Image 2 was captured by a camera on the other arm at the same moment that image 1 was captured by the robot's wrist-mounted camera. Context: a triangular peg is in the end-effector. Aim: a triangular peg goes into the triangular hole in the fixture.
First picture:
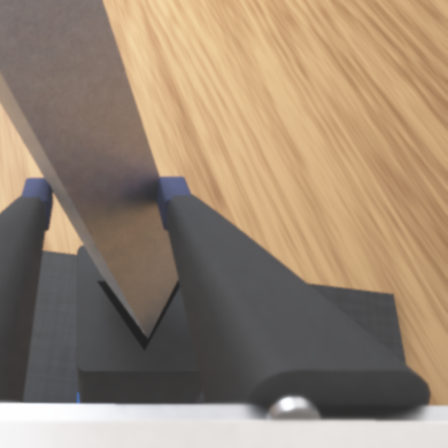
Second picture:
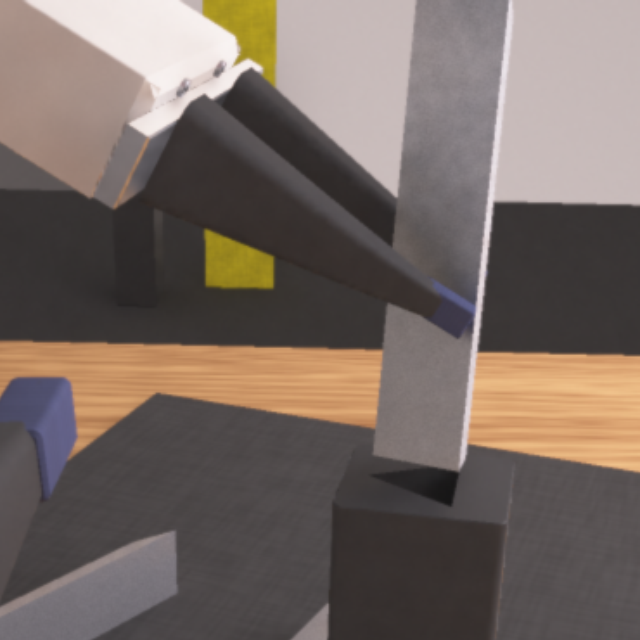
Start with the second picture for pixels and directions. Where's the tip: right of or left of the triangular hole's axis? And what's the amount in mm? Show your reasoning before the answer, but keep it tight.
Tip at (432, 461), triangular hole at (426, 481)
Gap along the axis ≈ 6.4 mm
Pushed straight in, it lands at (430, 482)
Its miss has a component of 3.9 px right
Scale that way ≈ 3.67 px/mm
Offset = 3.9 / 3.67 = 1.1 mm
Final answer: Right, 1.1 mm
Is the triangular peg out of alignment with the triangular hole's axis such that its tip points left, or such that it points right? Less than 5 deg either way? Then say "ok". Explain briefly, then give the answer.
Tip at (432, 461)
50 mm back along its center line: (451, 274)
If it were straight, that would be at (445, 281)
The difference has a component of 5.4 px right
At about 3.89 px/mm, that's 5.4 / 3.89 = 1.4 mm
Its back end leans asin(1.4 / 50) = 2° that way, so its tip points left
Final answer: ok
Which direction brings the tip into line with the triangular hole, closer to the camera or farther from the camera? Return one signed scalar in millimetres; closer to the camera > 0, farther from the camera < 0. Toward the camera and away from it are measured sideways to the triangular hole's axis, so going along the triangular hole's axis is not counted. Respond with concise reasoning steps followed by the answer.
The second picture: tip at (432, 461), triangular hole at (426, 481)
The first picture: tip at (144, 290), triangular hole at (141, 303)
Let g be the gap along the axis, d the offset away from the second picture's camera, and s the offset to the right in the second picture
s ≈ 1.1 mm
In the second picture it looks 5.4 mm out along the axis: 0.9 g + 0.43 d = 5.4
In the first picture it looks 0.4 mm across the axis (right is positive): -0.96 d - 0.26 s = 0.4
Solving: g = 6.3 mm, d = -0.7 mm
Final answer: -0.7
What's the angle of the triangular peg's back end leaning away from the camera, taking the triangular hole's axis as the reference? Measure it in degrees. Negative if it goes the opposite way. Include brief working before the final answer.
If it were straight, the triangular peg would be seen about 66° from end-on
It's seen about 83° from end-on
Its back end leans 83 - 66 = 17° farther from the camera, so its tip points closer to the camera
Final answer: 17
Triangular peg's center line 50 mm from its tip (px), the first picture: (98, 194)
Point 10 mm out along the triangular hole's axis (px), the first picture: (143, 287)
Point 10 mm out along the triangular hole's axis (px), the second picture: (429, 447)
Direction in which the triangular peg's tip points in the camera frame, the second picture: [-0.08, 0.98, 0.18]
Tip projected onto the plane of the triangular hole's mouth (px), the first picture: (143, 299)
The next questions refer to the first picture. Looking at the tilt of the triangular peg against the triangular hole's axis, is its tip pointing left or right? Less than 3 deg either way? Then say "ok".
Right
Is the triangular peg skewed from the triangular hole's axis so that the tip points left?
No
